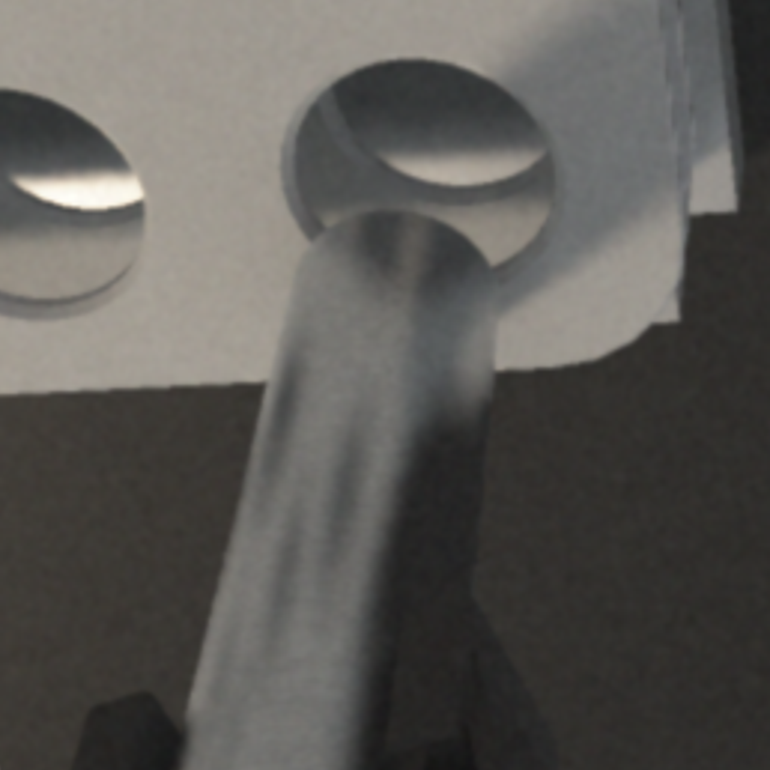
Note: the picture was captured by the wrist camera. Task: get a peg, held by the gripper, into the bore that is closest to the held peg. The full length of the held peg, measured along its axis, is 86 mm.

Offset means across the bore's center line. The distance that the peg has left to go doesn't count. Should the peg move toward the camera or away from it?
toward
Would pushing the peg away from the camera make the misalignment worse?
Yes
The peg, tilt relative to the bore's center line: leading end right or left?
left
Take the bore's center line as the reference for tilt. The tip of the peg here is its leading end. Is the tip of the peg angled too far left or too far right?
Too far left
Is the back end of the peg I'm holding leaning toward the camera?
Yes.
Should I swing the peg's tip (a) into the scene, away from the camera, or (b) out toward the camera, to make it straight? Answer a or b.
b
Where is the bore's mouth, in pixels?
[422, 181]
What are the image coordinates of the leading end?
[398, 288]
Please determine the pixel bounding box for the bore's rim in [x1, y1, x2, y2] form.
[291, 63, 554, 290]
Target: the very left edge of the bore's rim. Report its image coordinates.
[293, 143]
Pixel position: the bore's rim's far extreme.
[392, 284]
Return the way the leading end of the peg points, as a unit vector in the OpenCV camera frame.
[0.02, -0.52, 0.85]
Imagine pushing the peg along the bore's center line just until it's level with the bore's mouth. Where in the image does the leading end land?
[403, 271]
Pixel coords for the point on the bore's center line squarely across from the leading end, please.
[417, 197]
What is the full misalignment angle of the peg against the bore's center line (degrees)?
4.5°
